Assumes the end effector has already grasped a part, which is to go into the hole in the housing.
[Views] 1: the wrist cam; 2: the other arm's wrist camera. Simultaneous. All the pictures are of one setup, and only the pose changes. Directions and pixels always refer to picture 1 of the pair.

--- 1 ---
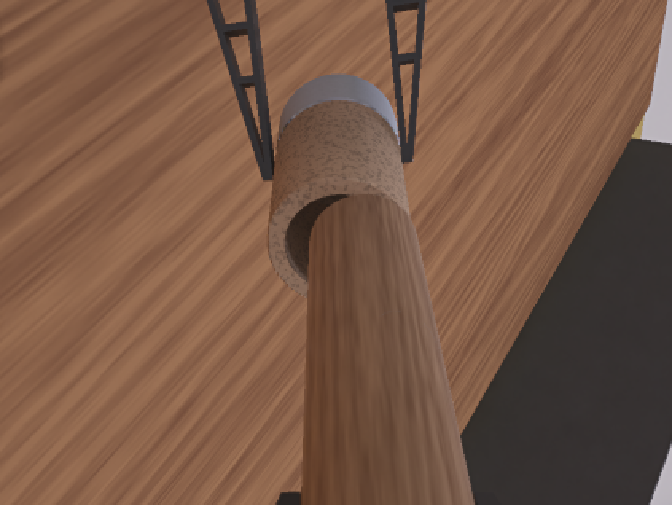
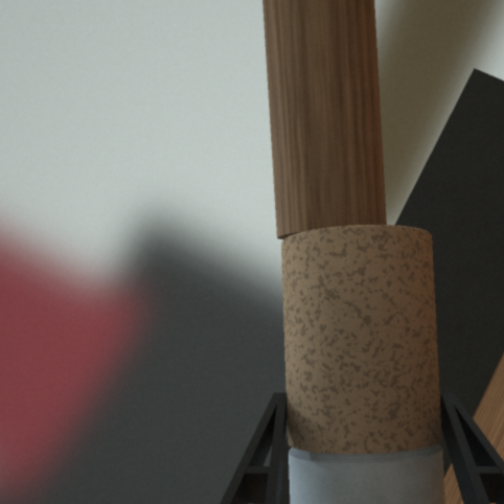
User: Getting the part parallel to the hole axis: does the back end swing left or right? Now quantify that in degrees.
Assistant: left, 1°
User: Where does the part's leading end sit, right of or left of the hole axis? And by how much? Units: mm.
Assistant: right, 5 mm
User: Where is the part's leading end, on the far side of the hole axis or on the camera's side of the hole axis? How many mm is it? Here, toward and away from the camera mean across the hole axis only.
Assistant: 0 mm
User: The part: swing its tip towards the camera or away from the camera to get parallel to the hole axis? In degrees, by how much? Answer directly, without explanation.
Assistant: towards, 6°
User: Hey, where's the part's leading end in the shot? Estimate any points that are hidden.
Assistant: (363, 245)
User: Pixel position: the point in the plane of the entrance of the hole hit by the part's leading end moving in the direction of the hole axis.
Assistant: (363, 242)

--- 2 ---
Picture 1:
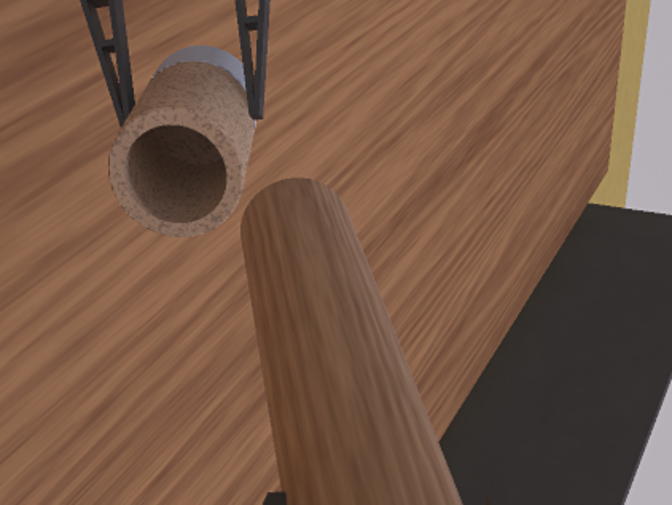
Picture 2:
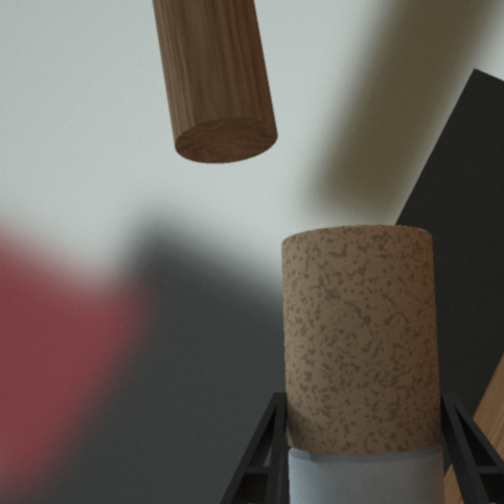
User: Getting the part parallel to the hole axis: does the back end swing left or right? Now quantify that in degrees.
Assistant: left, 9°
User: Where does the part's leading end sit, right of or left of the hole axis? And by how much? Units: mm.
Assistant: right, 26 mm
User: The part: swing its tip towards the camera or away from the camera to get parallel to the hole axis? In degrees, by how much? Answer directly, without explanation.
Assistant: away, 1°
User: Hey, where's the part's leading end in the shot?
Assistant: (295, 229)
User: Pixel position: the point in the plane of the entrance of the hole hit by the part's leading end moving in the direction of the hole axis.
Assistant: (298, 186)
